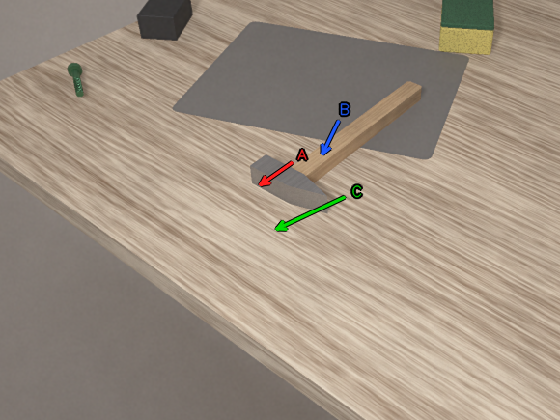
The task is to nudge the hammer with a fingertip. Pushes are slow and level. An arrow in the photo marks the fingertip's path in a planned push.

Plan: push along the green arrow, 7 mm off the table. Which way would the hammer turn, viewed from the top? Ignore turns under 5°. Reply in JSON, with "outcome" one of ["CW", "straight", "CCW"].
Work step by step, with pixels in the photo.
The push goes from (344, 197) to (277, 228).
In the photo, it goes mostly left.
The center of mass is at (296, 175).
The push's line passes below the center of mass.
Pushing left, below the center of mass, turns it clockwise.
Answer: {"outcome": "CW"}
